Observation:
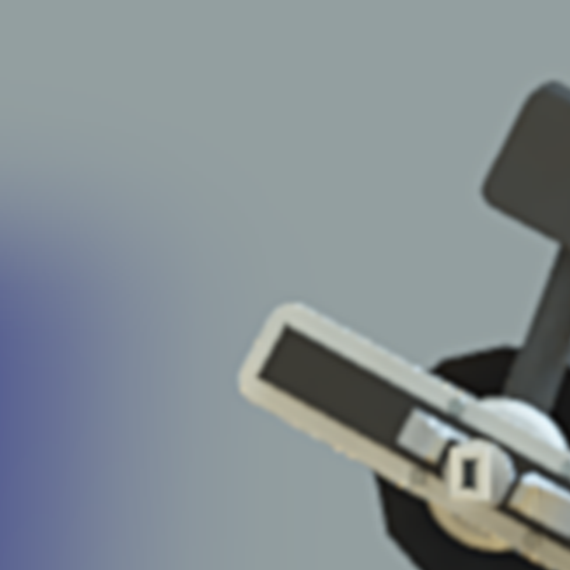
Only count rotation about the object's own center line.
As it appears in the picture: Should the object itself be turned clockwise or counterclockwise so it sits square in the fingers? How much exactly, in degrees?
Clockwise, 27 degrees
